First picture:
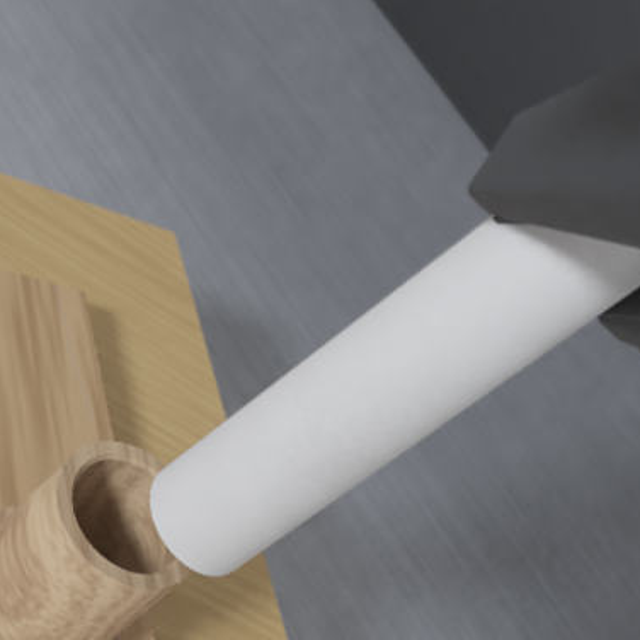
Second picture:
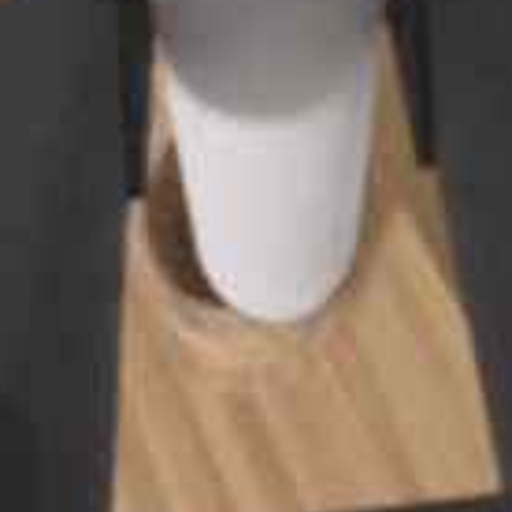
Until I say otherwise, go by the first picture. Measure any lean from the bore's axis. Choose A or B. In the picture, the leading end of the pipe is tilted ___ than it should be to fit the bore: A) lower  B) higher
B
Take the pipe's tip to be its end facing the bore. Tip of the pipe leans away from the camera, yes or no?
No
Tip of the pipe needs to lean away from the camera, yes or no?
Yes
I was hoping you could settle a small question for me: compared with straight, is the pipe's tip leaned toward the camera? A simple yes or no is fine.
Yes
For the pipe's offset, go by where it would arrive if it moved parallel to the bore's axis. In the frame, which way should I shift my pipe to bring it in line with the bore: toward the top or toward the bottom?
top
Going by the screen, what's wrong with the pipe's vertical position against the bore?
It's low
